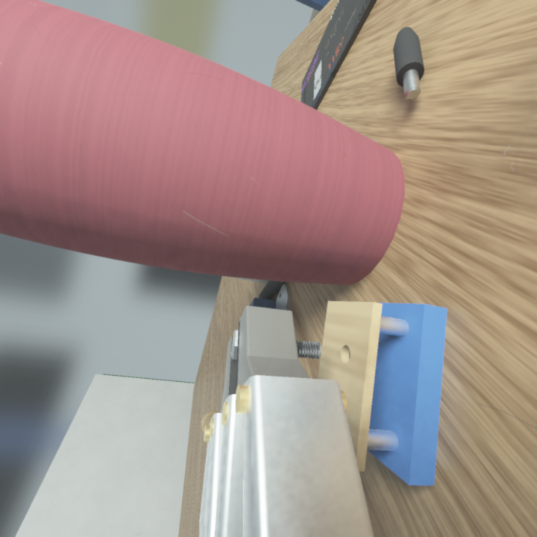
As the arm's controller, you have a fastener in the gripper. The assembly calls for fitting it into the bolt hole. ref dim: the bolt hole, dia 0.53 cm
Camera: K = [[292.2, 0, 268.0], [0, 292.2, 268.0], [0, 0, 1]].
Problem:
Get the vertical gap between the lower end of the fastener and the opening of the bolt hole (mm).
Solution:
8.7
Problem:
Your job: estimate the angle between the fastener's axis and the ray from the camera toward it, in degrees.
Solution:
72.0
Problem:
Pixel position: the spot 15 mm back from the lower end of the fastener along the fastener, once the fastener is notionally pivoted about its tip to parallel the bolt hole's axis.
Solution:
(270, 344)
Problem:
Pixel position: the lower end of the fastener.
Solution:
(318, 350)
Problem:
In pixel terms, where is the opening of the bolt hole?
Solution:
(345, 354)
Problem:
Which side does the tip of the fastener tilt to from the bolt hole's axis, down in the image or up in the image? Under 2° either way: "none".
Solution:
up
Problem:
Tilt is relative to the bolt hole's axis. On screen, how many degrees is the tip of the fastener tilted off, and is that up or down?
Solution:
2.9°, up
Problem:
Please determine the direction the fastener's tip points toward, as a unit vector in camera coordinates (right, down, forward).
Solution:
[0.99, 0.11, 0.12]
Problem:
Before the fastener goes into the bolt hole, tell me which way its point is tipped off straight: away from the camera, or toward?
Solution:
Toward
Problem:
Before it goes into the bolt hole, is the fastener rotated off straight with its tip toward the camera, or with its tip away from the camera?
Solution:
It's rotated with its tip toward the camera.
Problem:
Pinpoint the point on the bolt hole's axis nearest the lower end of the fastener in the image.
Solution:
(319, 350)
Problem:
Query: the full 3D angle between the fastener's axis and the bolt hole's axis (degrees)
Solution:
8.9
